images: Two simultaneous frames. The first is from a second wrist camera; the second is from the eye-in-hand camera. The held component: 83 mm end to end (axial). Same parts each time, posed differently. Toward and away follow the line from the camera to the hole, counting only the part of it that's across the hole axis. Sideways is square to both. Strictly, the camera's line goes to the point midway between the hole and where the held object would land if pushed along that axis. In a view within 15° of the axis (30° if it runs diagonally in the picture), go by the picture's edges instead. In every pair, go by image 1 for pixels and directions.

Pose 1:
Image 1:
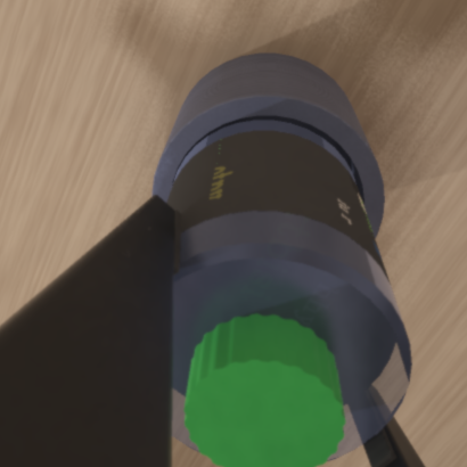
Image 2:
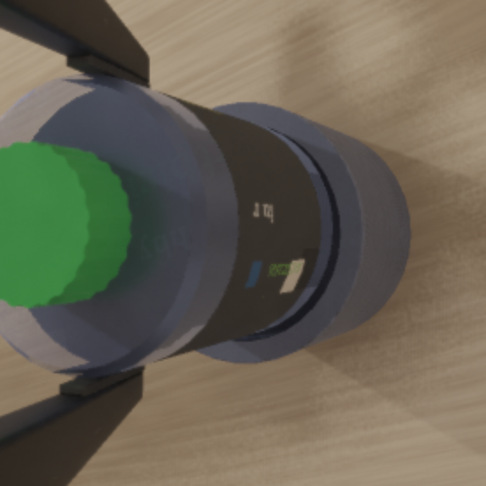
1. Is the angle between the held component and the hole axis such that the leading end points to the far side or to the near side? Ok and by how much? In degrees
0.0 degrees
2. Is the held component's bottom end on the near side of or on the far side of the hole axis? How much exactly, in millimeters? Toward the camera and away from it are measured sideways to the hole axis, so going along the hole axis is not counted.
near side, 0.8 mm
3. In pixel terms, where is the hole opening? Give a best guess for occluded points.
(265, 205)
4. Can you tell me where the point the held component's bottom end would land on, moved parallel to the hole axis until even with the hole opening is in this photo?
(263, 203)
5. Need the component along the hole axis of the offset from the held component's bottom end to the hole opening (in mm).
0.7 mm

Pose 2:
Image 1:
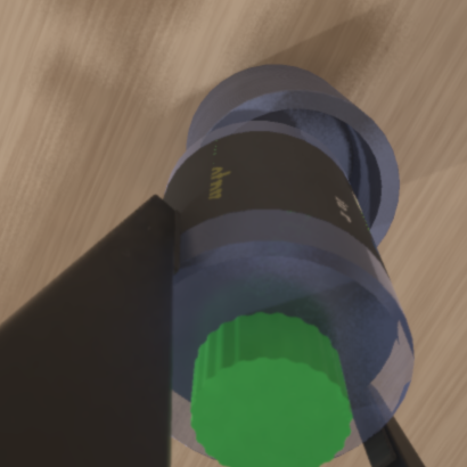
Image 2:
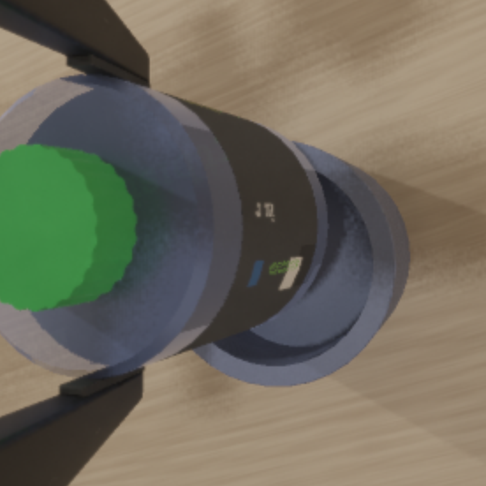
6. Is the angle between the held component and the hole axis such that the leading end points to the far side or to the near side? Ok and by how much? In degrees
near side, 3.1 degrees
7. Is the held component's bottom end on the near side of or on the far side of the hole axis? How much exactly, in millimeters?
near side, 6.8 mm
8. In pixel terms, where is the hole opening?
(292, 195)
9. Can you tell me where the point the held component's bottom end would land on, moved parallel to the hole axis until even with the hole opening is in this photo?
(252, 189)
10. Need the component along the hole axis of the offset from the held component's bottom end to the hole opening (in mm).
13.8 mm

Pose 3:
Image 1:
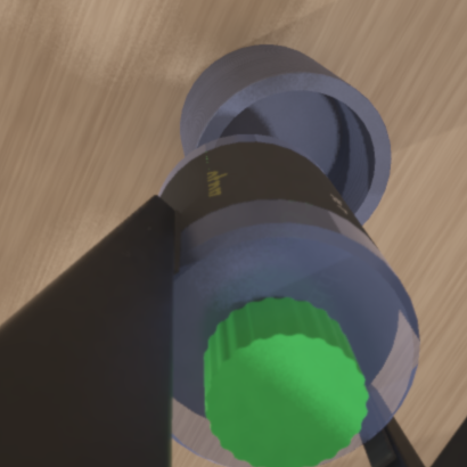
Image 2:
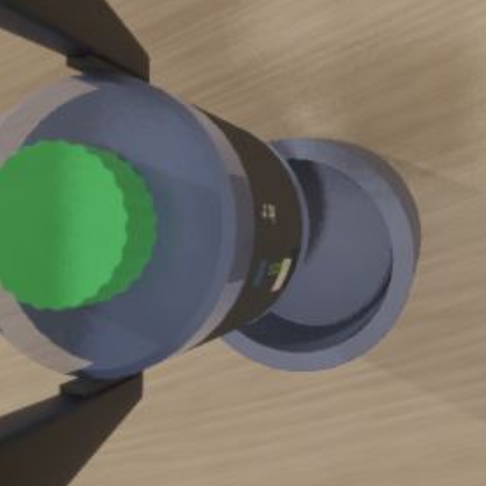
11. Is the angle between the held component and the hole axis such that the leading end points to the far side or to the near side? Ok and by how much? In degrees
far side, 6.5 degrees
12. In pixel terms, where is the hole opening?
(292, 172)
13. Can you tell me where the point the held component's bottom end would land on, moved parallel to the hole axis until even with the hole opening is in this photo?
(233, 189)
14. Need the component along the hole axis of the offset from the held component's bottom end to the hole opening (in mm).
23.9 mm

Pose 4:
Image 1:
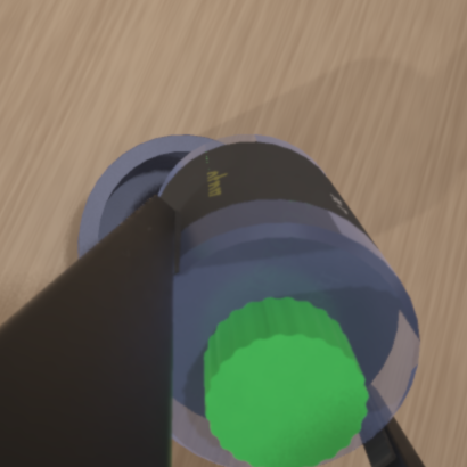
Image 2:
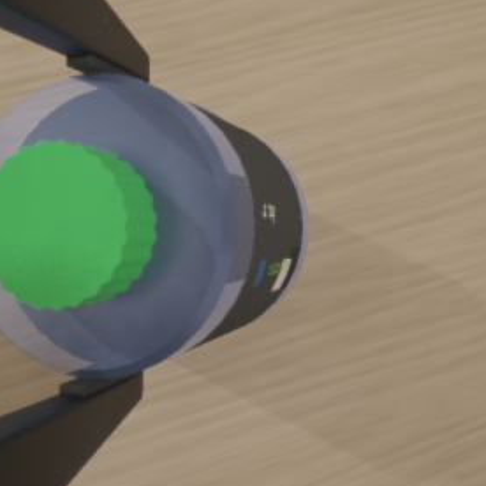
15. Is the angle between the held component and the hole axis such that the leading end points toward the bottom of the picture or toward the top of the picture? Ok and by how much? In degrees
up, 27.8 degrees
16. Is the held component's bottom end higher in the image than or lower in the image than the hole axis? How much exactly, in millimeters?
higher, 4.4 mm
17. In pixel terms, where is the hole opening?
(187, 237)
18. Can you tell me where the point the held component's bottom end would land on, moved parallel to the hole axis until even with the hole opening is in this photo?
(229, 225)
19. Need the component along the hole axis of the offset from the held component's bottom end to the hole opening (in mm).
19.0 mm
